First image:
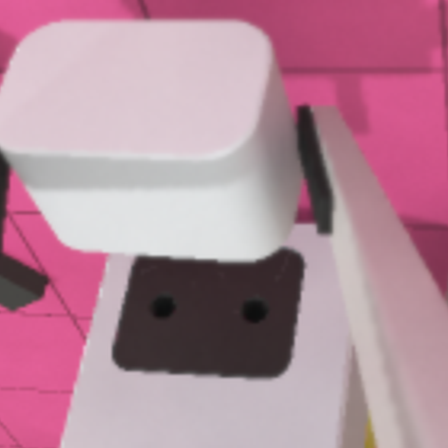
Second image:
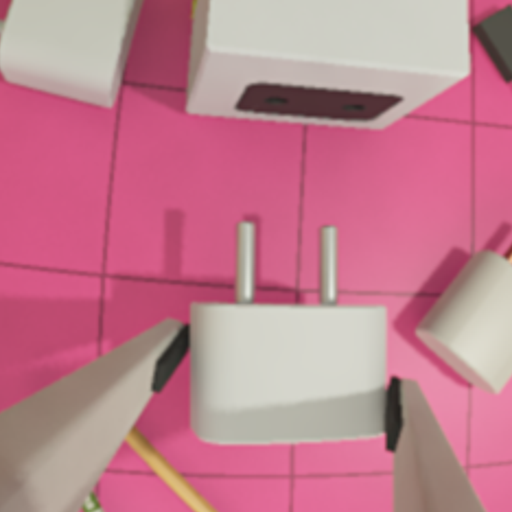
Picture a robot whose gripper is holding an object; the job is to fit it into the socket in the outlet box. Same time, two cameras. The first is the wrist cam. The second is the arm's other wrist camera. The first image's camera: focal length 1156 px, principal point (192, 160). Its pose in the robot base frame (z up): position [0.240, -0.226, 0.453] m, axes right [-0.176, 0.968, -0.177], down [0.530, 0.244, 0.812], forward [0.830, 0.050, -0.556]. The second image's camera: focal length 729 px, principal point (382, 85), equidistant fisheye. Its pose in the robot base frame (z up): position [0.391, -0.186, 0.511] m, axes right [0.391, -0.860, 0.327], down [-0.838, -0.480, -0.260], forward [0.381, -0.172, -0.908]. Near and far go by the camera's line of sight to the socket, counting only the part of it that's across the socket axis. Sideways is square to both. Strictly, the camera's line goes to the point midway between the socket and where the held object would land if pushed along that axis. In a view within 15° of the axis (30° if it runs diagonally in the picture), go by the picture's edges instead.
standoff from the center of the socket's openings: 29 mm
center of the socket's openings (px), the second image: (315, 104)
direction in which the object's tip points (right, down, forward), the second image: [-0.01, -0.96, 0.29]
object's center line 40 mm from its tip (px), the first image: (140, 111)
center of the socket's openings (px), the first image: (208, 307)
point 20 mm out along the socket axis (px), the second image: (313, 188)
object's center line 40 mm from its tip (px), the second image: (287, 403)
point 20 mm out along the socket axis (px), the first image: (184, 255)
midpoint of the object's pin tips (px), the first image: (204, 246)
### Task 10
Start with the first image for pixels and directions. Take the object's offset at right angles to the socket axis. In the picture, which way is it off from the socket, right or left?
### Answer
right
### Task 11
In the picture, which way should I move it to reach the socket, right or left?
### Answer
left
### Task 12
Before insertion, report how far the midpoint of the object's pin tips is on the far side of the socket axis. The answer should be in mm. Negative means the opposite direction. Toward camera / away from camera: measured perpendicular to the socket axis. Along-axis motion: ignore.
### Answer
-6
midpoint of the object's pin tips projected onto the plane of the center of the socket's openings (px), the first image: (238, 324)
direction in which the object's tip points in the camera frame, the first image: [0.25, 0.56, 0.79]
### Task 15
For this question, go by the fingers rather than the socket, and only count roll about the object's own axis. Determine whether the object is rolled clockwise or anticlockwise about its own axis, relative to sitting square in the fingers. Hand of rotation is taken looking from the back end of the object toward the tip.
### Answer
clockwise
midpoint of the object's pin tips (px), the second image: (287, 224)
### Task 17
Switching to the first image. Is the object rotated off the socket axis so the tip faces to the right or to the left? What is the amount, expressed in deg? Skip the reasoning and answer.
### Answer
right, 1 degree
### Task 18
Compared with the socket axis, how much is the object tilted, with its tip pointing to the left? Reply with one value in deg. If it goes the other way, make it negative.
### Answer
-1
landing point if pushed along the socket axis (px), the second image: (291, 98)
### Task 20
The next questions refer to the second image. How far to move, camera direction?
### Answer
5 mm away from the camera.
